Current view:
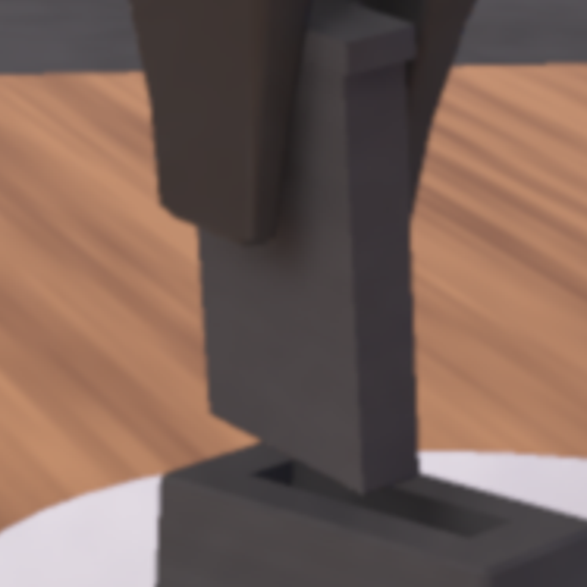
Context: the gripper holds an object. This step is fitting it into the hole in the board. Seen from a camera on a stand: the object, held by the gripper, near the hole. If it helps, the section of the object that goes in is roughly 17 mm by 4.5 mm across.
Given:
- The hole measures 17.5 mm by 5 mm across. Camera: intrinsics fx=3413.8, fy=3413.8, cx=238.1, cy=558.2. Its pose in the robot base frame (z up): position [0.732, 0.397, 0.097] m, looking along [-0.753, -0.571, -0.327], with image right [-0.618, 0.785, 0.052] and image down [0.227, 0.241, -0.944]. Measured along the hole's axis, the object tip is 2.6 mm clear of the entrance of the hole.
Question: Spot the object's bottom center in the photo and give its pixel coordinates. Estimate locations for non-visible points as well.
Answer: [312, 447]

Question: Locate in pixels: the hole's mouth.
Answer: [378, 497]

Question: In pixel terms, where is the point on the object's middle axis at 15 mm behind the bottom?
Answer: [300, 226]

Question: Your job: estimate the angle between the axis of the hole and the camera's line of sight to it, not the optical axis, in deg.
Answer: 72°

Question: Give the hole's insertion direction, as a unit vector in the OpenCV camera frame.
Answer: [-0.05, 0.94, 0.33]

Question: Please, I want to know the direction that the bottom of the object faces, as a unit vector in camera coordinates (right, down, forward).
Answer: [0.06, 0.90, 0.43]

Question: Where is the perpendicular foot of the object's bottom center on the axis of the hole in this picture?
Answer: [381, 458]

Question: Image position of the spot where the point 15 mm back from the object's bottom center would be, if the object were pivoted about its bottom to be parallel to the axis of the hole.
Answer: [326, 218]

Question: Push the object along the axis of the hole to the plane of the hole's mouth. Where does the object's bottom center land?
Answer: [309, 486]

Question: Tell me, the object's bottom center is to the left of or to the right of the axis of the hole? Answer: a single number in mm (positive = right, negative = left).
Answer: -4.5

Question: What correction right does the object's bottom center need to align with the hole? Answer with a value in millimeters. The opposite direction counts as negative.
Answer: 4.5

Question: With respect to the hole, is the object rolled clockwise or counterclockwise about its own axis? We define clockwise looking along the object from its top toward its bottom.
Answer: clockwise

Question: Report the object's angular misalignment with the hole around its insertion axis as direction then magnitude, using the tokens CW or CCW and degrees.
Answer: CW 17

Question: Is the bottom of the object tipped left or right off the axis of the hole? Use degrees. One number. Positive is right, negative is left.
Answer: 6

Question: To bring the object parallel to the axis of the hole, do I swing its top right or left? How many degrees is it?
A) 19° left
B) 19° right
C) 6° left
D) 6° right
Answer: D

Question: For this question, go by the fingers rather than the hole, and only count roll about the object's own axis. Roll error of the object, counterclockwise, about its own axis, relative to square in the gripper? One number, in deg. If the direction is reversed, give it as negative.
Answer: 0

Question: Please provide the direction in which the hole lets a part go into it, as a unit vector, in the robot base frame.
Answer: [0.00, 0.00, -1.00]

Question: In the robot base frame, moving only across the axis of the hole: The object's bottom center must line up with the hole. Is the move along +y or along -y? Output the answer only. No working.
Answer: +y

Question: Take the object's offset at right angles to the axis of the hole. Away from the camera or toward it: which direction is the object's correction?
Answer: Toward the camera.

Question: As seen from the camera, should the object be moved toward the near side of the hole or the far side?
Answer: near

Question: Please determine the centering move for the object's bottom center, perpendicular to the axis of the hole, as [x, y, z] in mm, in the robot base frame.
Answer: [-1.4, 4.5, 0.0]

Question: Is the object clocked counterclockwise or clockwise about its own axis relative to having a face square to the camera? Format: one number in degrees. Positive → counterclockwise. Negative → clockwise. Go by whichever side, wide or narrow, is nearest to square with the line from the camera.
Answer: 35

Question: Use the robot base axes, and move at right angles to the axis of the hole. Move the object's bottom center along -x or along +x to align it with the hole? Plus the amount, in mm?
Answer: -x, 1.4 mm

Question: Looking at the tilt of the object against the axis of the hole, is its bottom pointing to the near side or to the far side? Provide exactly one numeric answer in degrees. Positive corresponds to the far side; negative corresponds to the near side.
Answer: 7

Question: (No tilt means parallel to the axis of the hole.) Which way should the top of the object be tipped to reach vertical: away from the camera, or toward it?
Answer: away
